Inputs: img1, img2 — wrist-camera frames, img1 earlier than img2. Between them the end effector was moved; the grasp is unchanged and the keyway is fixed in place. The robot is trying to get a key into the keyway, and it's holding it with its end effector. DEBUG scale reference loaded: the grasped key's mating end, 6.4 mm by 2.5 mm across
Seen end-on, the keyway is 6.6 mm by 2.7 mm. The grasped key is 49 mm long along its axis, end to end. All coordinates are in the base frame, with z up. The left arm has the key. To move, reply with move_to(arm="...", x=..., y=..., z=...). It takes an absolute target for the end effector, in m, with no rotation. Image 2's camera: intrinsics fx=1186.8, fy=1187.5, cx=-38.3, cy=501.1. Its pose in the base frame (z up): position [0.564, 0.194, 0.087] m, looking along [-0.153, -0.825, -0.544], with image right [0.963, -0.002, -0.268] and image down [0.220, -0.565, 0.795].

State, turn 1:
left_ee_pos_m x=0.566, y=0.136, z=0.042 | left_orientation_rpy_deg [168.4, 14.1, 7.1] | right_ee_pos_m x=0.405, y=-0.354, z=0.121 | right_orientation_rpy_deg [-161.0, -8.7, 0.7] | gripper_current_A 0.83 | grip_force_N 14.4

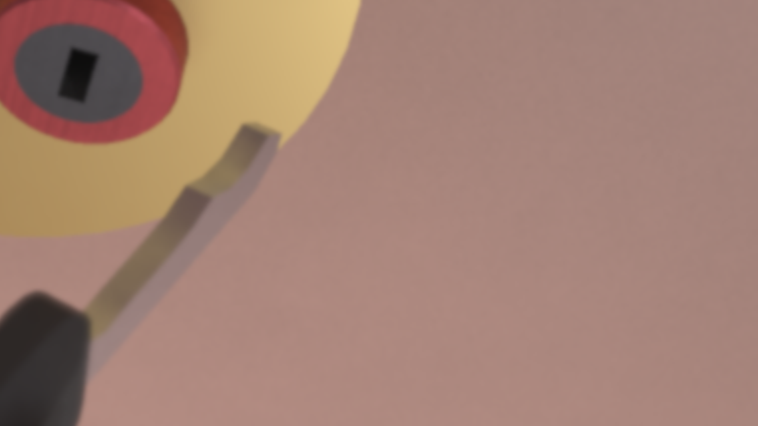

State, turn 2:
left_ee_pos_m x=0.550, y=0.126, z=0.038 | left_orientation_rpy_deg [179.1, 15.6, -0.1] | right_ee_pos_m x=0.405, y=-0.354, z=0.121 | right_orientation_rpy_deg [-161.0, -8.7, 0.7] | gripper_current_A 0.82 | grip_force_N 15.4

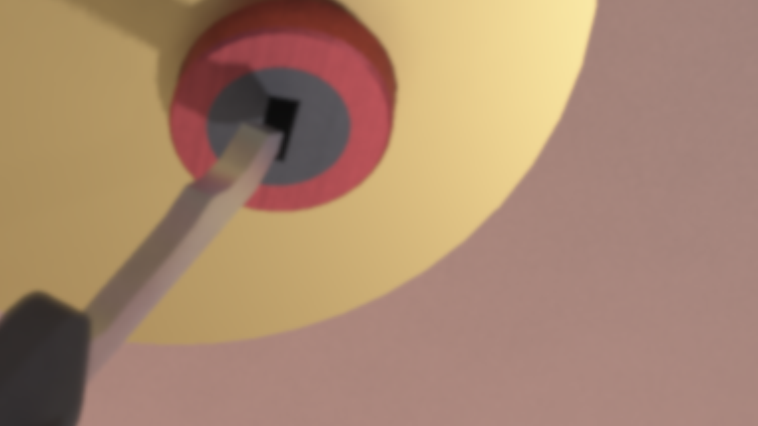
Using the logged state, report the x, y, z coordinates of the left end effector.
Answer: x=0.550, y=0.126, z=0.038

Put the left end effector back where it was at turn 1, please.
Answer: move_to(arm="left", x=0.566, y=0.136, z=0.042)
